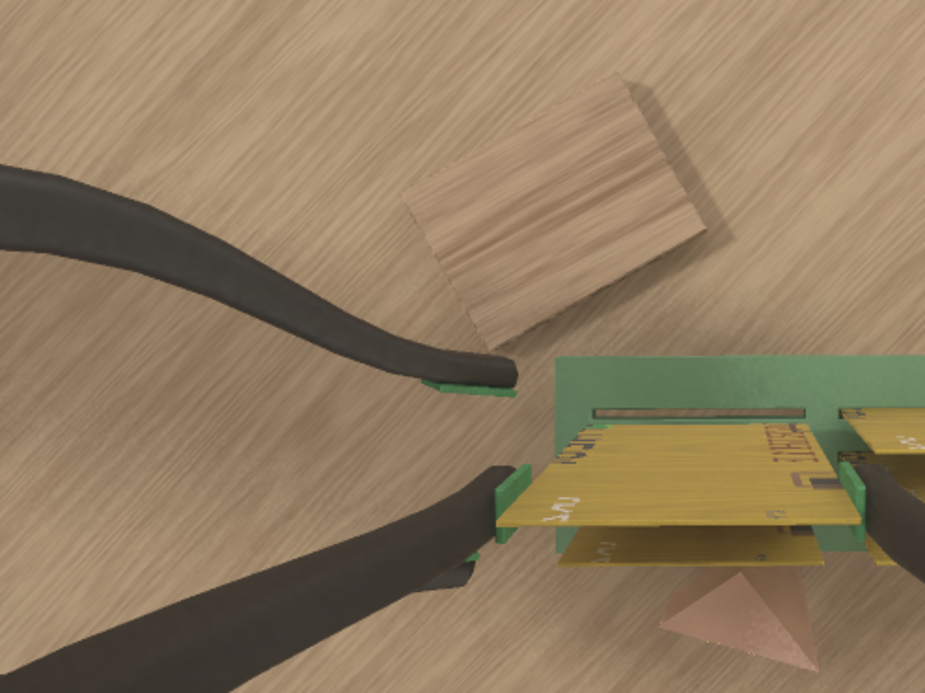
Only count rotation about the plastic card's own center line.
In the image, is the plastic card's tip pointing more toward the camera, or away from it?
away
